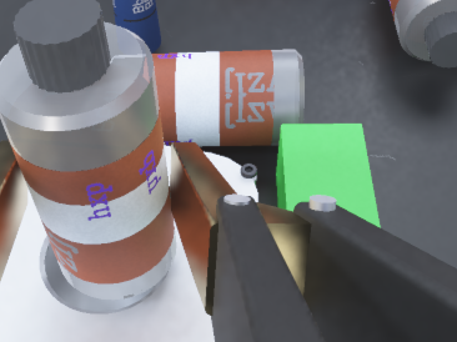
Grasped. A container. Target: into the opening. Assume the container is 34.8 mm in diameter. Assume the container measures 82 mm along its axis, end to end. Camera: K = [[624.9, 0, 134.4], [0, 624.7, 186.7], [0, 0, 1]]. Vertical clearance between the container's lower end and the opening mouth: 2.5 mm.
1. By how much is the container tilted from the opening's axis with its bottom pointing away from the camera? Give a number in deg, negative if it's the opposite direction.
-1.0
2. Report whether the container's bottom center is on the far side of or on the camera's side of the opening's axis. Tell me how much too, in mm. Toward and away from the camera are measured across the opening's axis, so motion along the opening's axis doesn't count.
Camera's side, 2 mm
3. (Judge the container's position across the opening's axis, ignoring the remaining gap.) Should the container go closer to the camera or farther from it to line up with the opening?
Farther
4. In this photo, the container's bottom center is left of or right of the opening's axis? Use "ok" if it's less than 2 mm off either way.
Right
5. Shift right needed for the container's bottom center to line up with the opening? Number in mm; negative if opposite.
-4
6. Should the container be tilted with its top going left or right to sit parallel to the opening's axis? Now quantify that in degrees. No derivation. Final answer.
Right, 0.3 degrees
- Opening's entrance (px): [105, 252]
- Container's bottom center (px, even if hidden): [117, 250]
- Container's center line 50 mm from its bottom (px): [86, 131]
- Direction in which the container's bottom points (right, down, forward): [0.12, 0.63, 0.76]
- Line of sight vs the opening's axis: 34.0 degrees
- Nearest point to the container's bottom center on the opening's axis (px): [104, 248]
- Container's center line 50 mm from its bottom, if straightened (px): [88, 133]
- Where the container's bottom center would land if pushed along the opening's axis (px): [119, 255]
